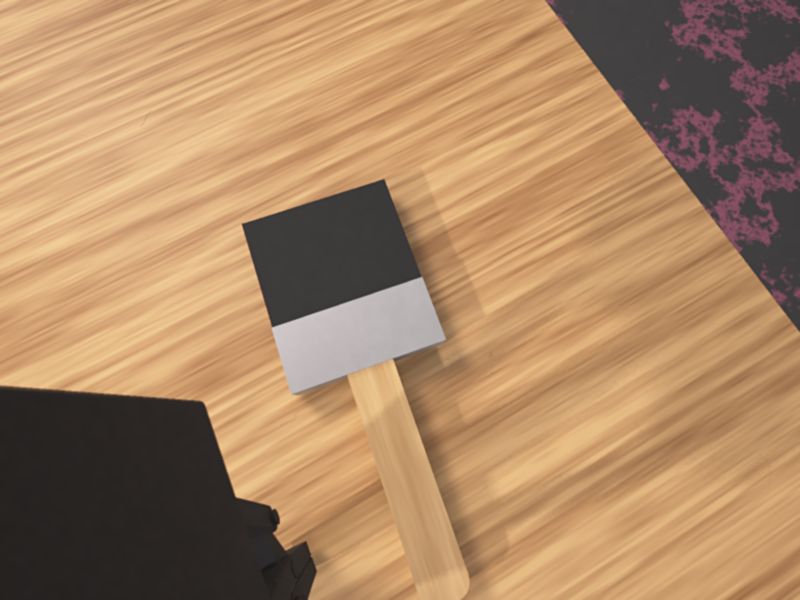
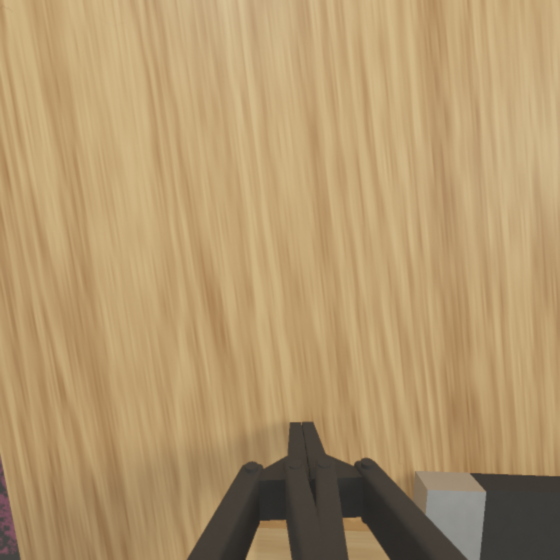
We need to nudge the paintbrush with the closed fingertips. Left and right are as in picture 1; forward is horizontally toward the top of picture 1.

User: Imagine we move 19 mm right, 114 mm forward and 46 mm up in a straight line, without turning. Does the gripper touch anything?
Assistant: No.
